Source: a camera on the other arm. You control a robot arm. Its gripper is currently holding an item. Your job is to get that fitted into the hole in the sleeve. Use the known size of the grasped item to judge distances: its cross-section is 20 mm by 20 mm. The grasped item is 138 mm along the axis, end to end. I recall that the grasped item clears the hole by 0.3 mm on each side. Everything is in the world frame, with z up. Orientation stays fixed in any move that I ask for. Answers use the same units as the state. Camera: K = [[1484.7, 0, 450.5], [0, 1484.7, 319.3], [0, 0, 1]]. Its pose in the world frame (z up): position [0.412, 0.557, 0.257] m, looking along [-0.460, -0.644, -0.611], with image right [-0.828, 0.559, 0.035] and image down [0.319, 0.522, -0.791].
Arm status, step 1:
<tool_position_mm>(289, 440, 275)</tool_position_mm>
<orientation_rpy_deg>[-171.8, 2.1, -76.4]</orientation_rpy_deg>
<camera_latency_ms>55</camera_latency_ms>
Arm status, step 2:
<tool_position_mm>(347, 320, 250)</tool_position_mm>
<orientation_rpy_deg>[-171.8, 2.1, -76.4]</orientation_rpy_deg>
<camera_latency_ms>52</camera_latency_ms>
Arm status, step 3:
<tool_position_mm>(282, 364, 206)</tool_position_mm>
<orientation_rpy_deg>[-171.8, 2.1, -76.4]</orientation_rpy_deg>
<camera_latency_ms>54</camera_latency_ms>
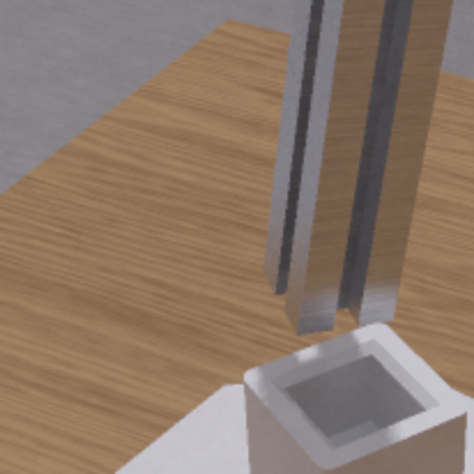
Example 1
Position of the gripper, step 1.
(289, 440, 275)
